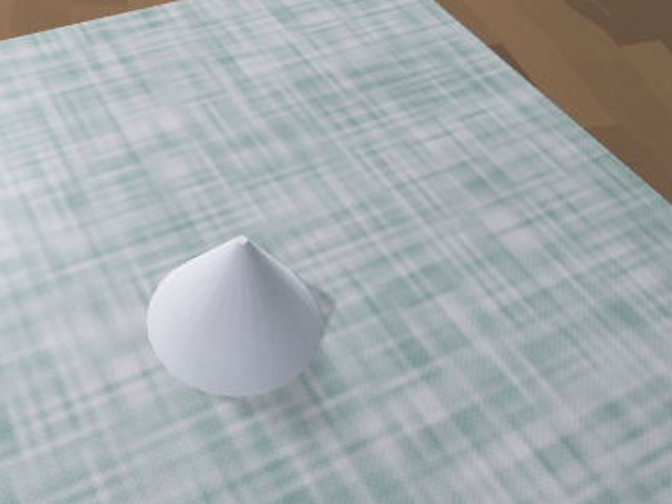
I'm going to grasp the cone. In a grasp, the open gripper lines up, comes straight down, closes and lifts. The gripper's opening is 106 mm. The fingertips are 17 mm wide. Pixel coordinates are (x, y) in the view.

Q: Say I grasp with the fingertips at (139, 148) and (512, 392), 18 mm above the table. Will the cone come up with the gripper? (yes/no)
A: no
